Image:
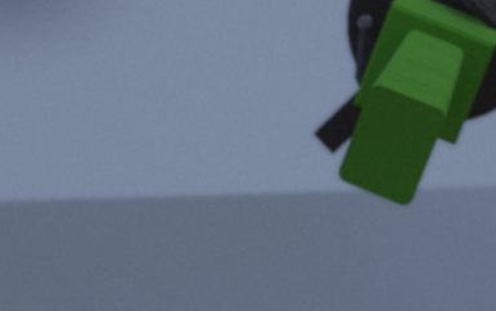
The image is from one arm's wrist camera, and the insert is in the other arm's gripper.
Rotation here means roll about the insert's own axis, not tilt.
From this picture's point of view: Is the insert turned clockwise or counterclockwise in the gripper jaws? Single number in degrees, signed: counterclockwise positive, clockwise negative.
+24
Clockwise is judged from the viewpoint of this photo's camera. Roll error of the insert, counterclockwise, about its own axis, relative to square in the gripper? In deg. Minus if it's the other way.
+24
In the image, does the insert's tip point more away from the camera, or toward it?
Toward
